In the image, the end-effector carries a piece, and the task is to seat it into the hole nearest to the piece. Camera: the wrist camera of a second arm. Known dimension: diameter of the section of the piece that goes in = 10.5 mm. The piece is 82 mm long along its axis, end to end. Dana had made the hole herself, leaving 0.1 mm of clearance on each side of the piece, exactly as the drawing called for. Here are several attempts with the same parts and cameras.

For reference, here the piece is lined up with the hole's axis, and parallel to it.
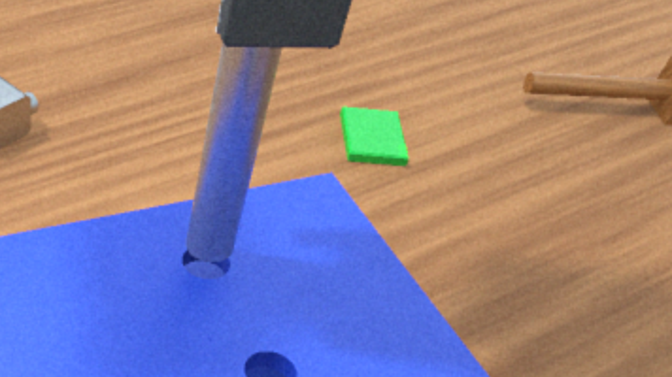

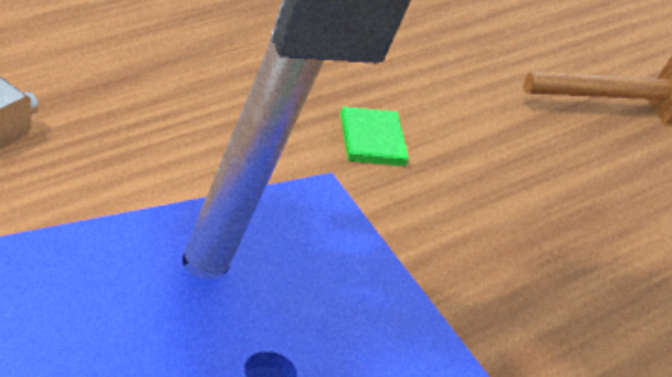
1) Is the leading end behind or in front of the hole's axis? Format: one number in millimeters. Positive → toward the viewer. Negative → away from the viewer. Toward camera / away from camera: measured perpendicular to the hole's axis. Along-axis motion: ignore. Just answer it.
0
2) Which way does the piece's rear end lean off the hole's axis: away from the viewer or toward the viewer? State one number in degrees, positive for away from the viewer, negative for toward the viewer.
+6
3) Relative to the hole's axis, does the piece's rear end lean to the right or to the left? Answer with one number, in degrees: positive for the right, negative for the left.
+9
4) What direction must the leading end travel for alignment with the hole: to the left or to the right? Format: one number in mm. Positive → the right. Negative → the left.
0
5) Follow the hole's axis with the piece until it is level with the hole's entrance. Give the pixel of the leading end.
(206, 261)

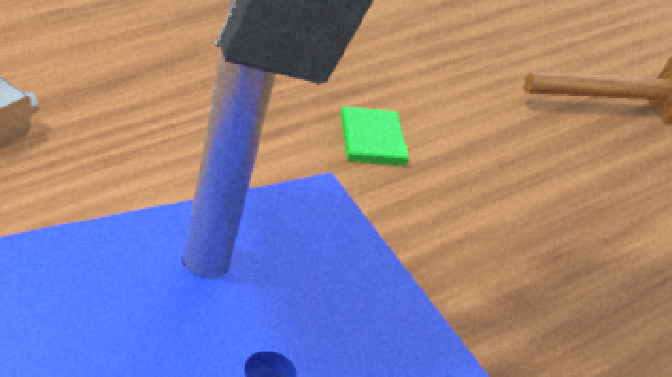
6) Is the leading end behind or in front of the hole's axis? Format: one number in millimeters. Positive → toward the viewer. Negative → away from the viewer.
0
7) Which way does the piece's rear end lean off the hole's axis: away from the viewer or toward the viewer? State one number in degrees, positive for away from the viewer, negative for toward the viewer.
0
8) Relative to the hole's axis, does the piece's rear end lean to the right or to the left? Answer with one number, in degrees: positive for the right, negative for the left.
0
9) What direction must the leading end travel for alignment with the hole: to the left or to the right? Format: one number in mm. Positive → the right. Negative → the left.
0
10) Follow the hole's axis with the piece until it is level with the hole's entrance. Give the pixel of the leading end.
(206, 261)

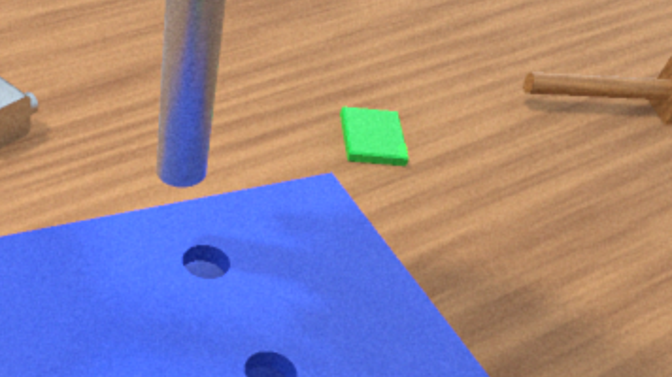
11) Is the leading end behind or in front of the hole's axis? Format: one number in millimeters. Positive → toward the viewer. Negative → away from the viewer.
-4
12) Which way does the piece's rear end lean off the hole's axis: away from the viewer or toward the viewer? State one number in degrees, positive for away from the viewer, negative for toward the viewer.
-1
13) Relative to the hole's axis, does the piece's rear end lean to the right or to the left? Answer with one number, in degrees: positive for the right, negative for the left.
-4
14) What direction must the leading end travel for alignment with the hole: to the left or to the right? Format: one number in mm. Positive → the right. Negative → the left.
+9
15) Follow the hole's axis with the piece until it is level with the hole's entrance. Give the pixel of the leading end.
(169, 243)

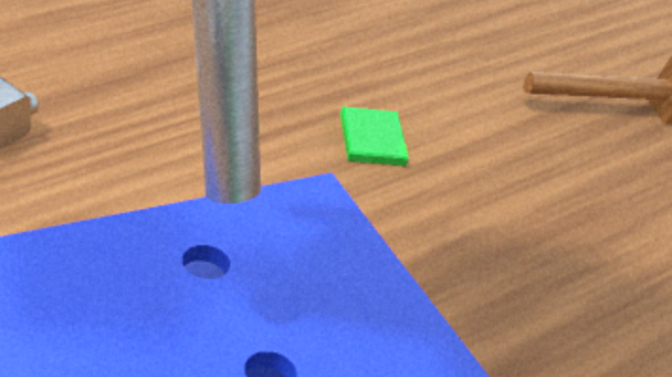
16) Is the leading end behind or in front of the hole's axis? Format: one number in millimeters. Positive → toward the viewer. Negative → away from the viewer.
+10
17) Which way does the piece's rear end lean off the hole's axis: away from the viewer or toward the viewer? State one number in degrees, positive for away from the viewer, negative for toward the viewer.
+13
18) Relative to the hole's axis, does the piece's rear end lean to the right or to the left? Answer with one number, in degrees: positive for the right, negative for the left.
-14
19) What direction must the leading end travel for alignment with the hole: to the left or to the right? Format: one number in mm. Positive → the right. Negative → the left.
-2
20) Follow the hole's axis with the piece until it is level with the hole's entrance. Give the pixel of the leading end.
(209, 294)

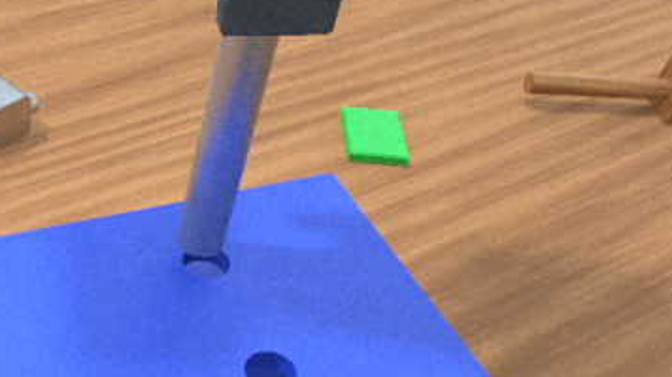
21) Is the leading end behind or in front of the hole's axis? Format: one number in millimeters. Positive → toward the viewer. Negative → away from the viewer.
-2
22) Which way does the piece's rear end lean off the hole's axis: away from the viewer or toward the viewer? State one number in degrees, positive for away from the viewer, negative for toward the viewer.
+3
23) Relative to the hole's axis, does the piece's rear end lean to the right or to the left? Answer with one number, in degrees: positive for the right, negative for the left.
+2
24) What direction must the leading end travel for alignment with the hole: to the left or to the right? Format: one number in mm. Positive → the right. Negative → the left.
+2
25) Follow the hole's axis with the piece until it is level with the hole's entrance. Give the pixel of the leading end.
(197, 253)

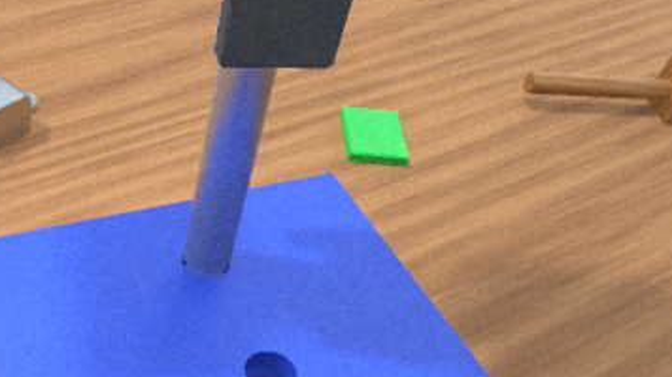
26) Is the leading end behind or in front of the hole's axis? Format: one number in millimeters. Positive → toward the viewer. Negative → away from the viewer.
0
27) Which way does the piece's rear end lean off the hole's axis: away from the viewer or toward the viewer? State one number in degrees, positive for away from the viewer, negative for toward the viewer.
0
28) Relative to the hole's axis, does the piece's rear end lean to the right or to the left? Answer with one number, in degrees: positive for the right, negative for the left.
0
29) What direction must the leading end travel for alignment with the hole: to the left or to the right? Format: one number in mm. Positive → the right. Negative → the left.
0
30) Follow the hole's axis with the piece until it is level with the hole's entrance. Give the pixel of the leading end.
(205, 262)

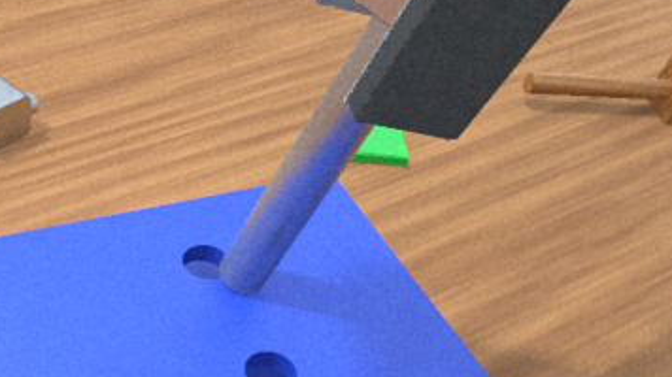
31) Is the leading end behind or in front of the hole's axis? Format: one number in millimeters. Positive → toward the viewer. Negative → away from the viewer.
+3
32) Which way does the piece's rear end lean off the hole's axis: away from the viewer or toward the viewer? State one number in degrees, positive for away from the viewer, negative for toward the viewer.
-2
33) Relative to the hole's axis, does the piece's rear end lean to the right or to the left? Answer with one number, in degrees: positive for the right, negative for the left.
+13
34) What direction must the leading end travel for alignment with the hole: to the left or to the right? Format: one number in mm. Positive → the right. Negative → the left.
-8
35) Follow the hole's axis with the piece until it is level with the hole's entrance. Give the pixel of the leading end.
(240, 279)
